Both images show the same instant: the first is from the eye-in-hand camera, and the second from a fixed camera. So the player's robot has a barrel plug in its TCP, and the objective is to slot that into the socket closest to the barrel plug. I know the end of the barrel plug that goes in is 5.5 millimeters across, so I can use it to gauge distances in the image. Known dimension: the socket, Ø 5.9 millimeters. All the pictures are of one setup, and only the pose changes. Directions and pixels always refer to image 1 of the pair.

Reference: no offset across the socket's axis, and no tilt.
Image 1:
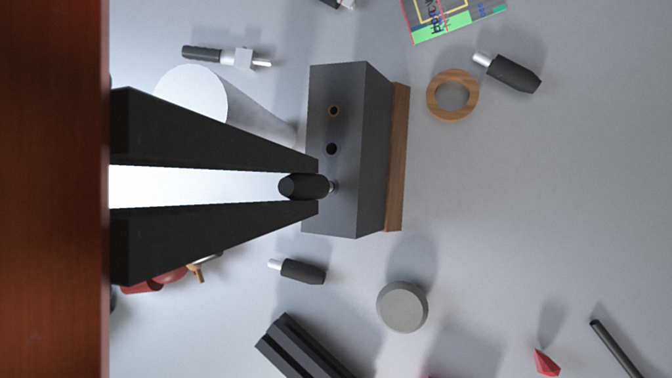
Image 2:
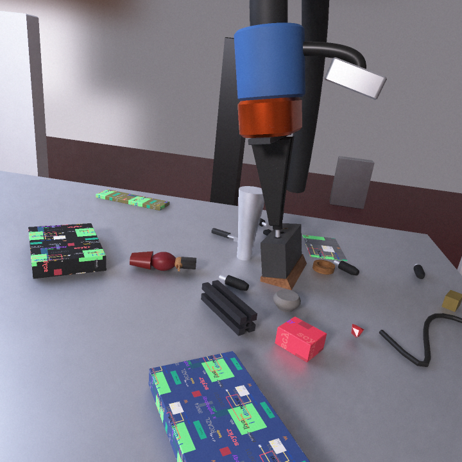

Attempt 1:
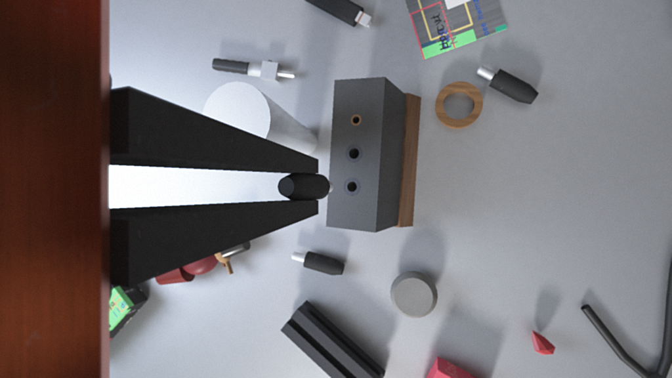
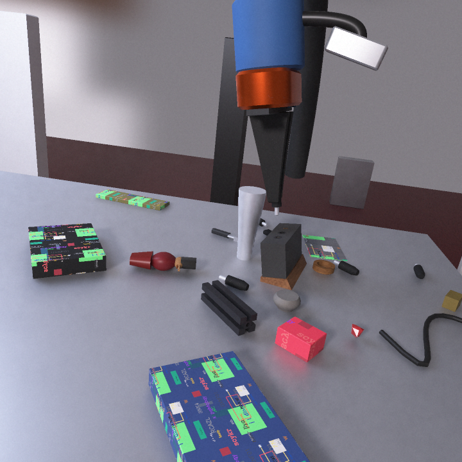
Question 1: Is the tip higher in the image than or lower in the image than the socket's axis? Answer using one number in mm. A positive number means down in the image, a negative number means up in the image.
0
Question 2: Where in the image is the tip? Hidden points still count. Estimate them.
(329, 186)
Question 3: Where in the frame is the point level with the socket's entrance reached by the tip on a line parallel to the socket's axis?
(351, 186)
